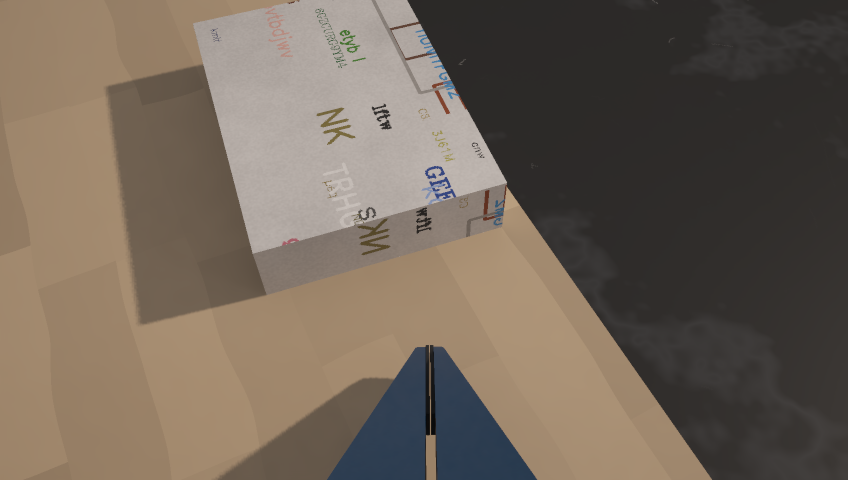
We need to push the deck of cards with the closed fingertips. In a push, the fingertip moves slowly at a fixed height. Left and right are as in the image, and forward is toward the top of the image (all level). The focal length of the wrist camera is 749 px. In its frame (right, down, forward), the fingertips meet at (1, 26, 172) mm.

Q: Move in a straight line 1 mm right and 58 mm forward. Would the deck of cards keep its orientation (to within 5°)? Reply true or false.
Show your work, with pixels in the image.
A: The push goes from (429, 354) to (432, 164).
In the image, it goes mostly up.
The center of mass is at (338, 119). Projected to the push's height, it's at (339, 125).
The push's line passes right of the center of mass.
Pushing up, right of the center of mass, turns it counterclockwise.
Answer: false
